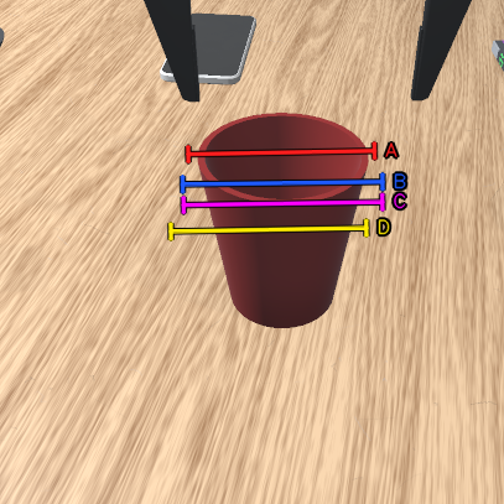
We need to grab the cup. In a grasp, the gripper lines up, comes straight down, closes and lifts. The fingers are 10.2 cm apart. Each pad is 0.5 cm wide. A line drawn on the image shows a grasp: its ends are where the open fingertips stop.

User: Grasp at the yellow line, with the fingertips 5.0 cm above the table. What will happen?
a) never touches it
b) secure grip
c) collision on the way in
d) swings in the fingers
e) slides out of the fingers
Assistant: b
